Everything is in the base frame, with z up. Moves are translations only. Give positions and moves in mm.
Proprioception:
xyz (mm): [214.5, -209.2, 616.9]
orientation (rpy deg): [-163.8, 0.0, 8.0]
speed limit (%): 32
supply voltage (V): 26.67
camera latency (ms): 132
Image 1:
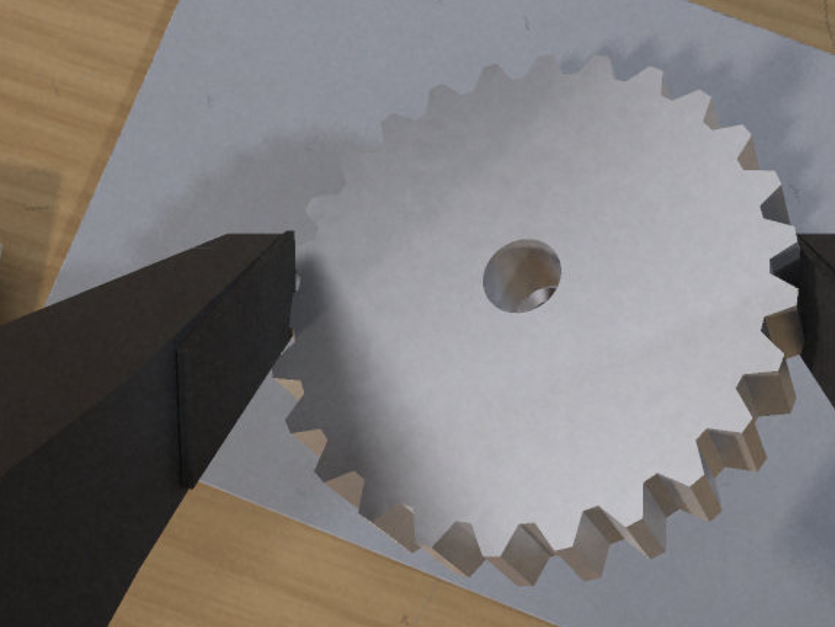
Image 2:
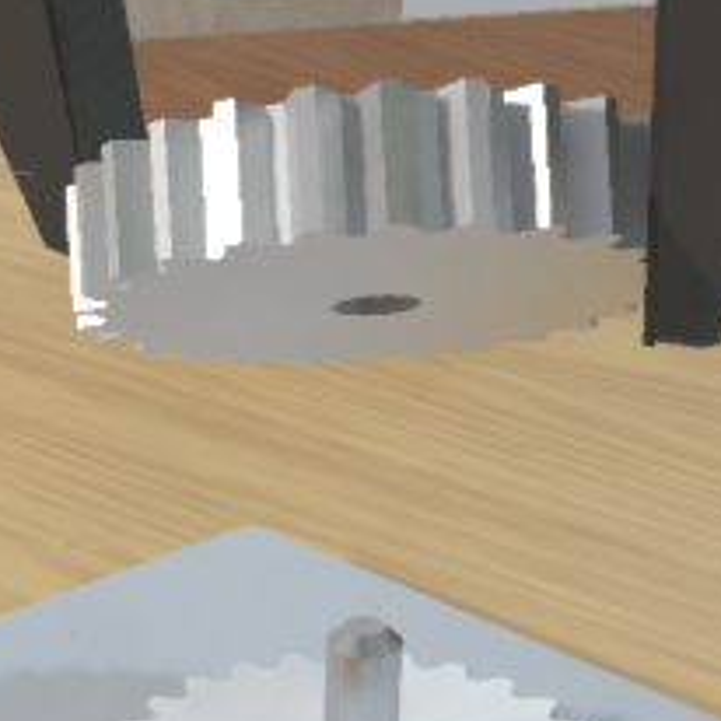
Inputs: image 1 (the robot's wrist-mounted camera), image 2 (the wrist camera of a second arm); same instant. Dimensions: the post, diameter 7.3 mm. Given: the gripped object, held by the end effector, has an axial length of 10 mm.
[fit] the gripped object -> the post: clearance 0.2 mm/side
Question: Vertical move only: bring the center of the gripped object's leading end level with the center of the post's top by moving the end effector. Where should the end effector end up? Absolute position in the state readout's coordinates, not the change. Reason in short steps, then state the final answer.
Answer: Now at [214.5, -209.2, 616.9]
Move by [0.0, 0.0, -30.6]
x: 214.5 + 0.0 = 214.5
y: -209.2 + 0.0 = -209.2
z: 616.9 - 30.6 = 586.3
Answer: [214.5, -209.2, 586.3]
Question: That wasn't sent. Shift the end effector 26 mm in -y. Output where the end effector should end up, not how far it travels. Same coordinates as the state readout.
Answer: [214.5, -235.2, 616.9]
